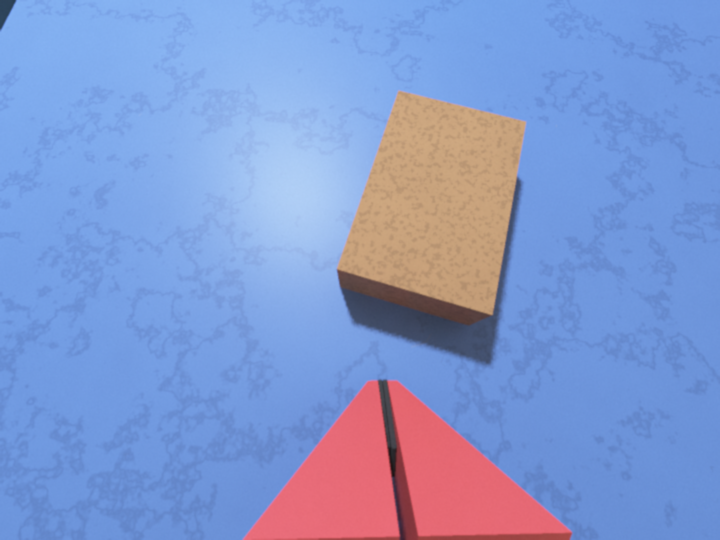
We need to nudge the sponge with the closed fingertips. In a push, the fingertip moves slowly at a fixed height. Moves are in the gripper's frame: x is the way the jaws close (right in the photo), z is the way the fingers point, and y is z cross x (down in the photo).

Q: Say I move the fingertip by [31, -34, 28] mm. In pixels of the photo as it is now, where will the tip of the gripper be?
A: [450, 280]

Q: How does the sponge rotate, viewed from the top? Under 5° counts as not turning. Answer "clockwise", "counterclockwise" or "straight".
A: counterclockwise
